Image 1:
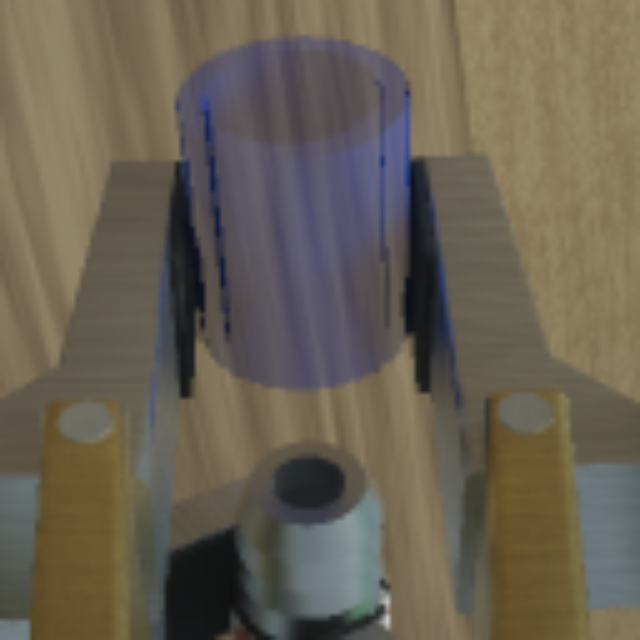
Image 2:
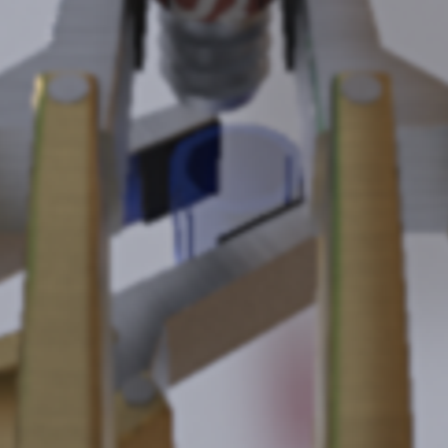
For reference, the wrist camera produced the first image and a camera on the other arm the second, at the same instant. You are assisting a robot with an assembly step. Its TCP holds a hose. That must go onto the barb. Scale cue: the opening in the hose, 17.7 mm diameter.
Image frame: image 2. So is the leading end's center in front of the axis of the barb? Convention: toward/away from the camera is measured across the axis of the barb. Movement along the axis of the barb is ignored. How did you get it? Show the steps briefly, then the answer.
Image 2: leading end at (238, 165), barb at (214, 85)
Image 1: leading end at (306, 321), barb at (308, 482)
Let g be the gap along the axis, d the offset away from image 2's camera, and s the offset to the right in image 2
s ≈ 3.9 mm
In image 2 it looks 13.6 mm out along the axis: 0.77 g - 0.64 d + 0.01 s = 13.6
In image 1 it looks 17.4 mm out along the axis: 0.7 g + 0.4 d + 0.59 s = 17.4
Solving: g = 20.0 mm, d = 2.8 mm
Answer: No
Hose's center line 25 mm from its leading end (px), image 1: (294, 125)
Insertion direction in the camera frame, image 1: [0.02, 0.86, 0.50]
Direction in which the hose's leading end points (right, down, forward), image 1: [0.05, 0.86, 0.50]
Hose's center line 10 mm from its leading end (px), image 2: (238, 207)
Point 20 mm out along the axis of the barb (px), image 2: (214, 177)
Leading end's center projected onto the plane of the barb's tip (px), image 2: (239, 74)
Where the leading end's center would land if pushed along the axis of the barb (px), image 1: (309, 453)
